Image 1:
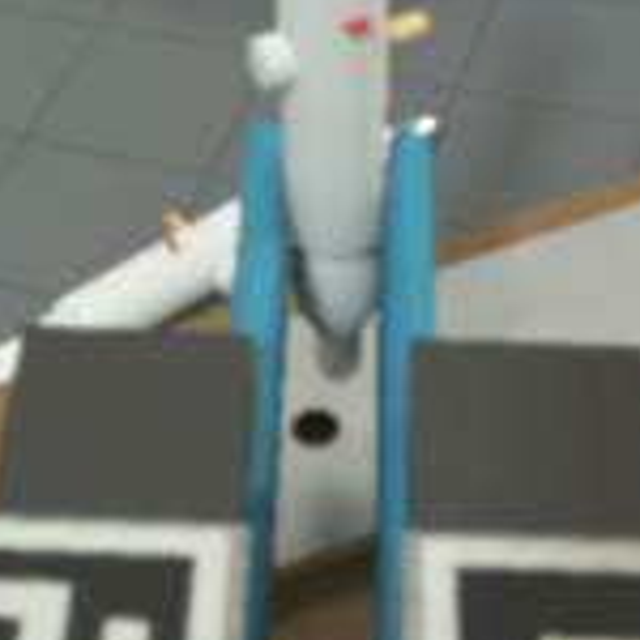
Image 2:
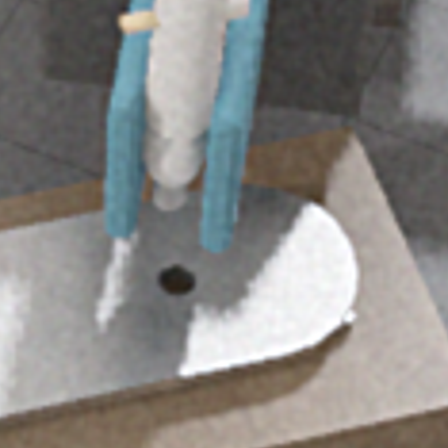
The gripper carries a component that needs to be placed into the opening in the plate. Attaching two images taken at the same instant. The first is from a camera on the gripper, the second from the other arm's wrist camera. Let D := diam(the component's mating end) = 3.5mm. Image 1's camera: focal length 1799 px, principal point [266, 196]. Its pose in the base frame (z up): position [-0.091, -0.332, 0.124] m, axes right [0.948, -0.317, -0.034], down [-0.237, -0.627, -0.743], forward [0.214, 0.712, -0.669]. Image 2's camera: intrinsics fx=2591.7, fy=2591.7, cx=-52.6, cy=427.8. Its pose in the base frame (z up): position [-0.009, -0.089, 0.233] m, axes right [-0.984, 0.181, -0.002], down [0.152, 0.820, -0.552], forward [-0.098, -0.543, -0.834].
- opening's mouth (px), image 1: [315, 427]
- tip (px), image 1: [339, 369]
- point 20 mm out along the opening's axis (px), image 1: [310, 242]
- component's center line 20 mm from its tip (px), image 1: [334, 160]
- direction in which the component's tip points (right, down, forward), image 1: [0.04, 0.76, 0.65]
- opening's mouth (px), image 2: [177, 280]
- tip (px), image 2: [168, 201]
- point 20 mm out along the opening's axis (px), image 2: [191, 158]
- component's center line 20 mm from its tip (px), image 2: [183, 75]
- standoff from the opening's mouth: 10 mm
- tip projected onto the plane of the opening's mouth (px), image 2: [162, 258]
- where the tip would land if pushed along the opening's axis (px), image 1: [340, 453]
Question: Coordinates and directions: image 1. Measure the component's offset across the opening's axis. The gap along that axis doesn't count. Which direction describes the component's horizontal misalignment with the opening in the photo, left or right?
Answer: Right
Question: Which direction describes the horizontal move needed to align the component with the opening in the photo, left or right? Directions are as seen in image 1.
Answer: Left
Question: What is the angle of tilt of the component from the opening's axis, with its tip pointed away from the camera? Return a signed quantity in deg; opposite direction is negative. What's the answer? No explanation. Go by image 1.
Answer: -1.5
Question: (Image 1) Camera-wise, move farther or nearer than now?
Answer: Farther
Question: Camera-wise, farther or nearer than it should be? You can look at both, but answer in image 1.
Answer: Nearer
